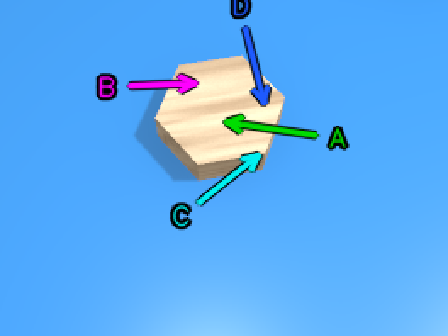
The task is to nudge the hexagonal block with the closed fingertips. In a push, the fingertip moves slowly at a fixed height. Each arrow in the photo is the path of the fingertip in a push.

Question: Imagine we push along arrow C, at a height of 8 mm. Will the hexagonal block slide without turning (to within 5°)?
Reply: No.
